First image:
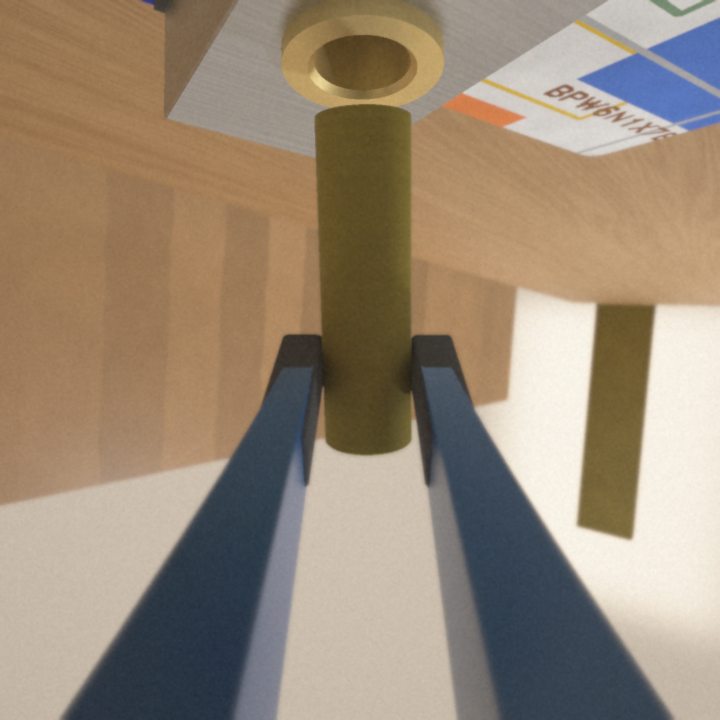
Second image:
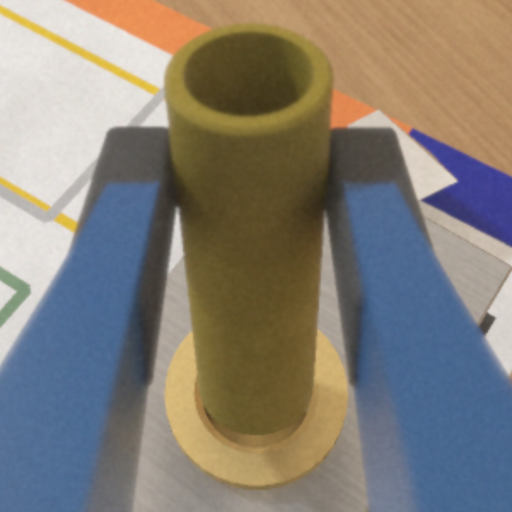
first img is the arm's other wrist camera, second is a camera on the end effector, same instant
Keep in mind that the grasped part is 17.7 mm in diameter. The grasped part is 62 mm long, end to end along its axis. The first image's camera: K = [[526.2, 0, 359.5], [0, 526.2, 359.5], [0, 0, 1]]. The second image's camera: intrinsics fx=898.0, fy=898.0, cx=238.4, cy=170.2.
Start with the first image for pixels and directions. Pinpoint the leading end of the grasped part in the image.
[362, 118]
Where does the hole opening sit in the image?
[362, 70]
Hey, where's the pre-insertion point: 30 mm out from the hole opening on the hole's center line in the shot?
[363, 230]
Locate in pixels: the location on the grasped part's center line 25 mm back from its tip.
[365, 257]
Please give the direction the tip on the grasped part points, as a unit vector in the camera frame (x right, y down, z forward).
[-0.02, -0.98, -0.19]
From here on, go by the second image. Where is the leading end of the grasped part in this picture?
[256, 381]
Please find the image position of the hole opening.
[256, 390]
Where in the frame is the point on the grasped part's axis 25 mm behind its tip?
[253, 284]
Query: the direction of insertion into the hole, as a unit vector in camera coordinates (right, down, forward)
[0.02, 0.51, 0.86]
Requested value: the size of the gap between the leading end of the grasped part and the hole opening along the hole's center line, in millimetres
10
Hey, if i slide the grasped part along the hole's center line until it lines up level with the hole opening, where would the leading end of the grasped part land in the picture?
[256, 400]
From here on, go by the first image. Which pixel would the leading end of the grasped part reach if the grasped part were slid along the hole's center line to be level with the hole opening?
[362, 65]
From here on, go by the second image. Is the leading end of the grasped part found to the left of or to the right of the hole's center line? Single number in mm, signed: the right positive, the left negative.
0
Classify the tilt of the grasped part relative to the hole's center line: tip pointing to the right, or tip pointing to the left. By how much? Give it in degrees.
1 degree right
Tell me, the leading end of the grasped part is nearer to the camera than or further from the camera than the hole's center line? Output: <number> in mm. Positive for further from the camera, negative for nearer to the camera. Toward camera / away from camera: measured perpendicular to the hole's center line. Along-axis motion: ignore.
-2
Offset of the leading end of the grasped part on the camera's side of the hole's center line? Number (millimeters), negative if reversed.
2
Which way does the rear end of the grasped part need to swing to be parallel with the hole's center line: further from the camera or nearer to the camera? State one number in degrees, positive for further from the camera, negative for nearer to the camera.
-13
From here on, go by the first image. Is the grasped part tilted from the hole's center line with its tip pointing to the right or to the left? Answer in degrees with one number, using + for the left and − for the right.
1
